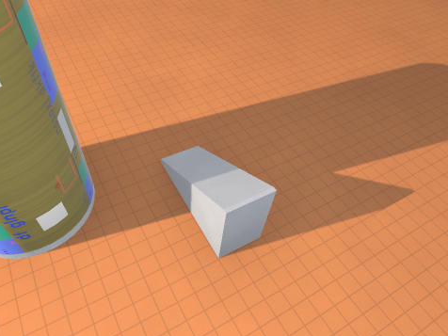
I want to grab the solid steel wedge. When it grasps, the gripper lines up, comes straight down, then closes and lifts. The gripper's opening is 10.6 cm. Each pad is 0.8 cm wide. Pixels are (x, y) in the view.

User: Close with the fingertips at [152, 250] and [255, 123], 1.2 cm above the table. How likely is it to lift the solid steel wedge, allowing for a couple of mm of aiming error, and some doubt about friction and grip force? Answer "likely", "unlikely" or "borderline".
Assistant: borderline
